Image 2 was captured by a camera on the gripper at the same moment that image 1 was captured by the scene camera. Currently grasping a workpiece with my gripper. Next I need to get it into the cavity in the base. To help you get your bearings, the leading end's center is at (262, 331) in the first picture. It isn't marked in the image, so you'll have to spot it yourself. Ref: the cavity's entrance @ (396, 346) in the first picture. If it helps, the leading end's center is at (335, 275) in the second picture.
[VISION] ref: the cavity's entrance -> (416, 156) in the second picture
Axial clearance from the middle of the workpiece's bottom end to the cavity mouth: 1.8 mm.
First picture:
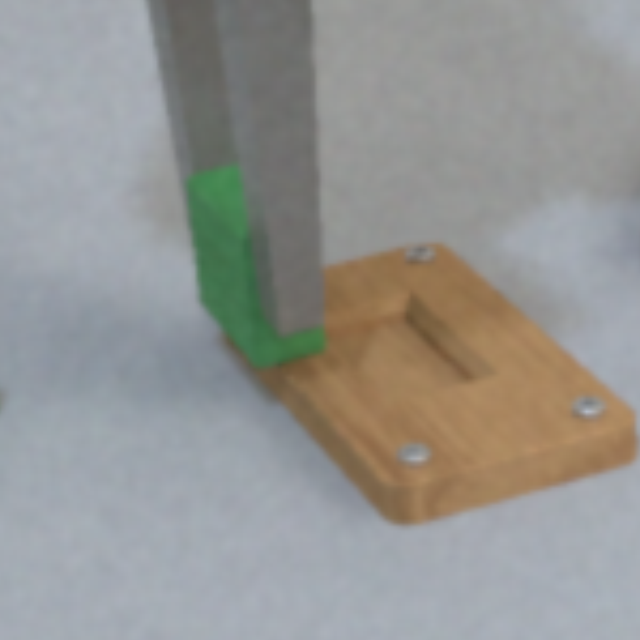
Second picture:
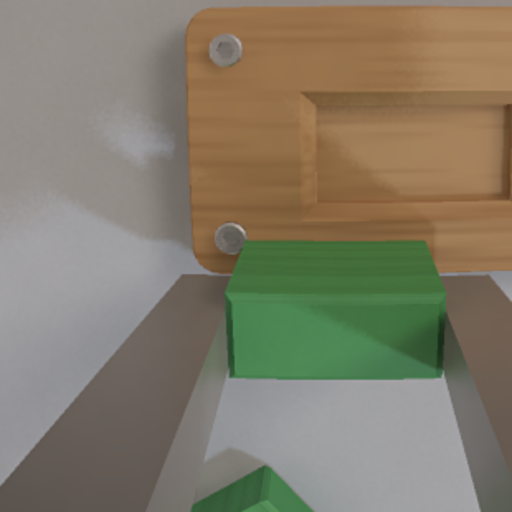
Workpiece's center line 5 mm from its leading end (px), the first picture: (258, 298)
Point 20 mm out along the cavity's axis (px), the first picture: (385, 212)
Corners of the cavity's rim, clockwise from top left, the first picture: (317, 321), (403, 299), (479, 372), (389, 395)
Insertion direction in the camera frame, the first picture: [0.06, 0.91, 0.42]
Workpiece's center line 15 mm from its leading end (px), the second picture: (335, 320)
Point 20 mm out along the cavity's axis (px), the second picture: (437, 193)
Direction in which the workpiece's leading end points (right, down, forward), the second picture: [-0.01, -0.10, 0.99]
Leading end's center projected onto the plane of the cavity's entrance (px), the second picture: (335, 271)
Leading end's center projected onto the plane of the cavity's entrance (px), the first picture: (263, 343)
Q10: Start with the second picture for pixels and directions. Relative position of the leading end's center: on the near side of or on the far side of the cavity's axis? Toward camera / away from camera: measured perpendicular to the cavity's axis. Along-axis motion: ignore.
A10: Far side
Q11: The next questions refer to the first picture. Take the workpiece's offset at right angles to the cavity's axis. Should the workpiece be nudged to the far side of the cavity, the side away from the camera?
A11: No
